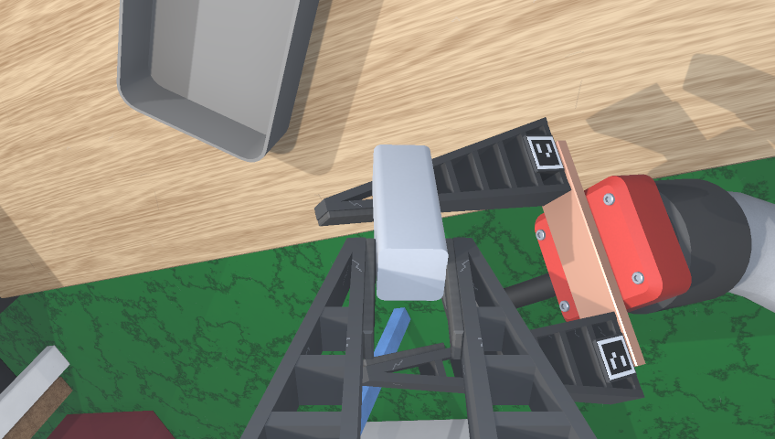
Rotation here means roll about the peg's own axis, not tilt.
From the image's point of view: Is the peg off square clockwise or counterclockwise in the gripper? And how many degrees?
Clockwise, 3°
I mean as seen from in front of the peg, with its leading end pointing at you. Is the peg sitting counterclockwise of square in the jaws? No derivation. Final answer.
Yes
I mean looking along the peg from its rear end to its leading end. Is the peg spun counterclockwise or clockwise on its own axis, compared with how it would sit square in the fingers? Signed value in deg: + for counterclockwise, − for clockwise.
-3
